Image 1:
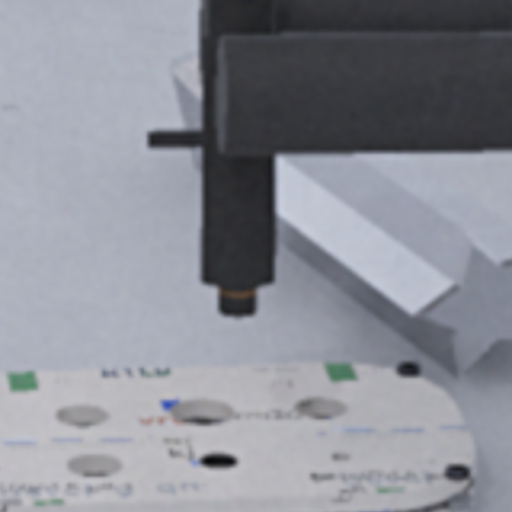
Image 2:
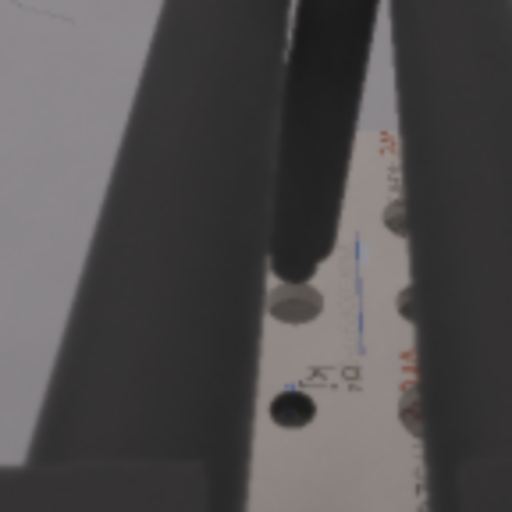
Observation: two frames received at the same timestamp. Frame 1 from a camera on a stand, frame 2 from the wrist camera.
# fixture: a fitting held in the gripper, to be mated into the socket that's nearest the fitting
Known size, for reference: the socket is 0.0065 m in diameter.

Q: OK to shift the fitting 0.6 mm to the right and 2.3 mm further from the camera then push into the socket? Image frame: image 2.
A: No. Swing the fitting's tail end 6.2 degrees to the left, pivoting on its bottom. Then make that move, and guide it straight in.
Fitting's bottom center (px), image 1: (237, 312)
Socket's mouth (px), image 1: (218, 461)
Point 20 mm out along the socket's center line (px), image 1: (221, 346)
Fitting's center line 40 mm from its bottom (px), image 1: (240, 62)
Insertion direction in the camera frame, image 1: [-0.03, 0.90, 0.44]
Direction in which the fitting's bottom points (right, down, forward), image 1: [-0.01, 0.94, 0.34]
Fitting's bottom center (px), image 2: (293, 267)
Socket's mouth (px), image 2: (292, 409)
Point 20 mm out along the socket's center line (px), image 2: (296, 291)
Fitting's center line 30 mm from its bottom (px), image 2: (327, 65)
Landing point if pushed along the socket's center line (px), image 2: (287, 423)
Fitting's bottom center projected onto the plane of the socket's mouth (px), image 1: (233, 462)

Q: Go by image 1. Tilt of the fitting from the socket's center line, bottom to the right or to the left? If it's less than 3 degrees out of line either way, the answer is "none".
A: none

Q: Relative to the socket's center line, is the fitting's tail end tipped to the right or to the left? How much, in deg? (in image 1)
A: Left, 0.9 degrees
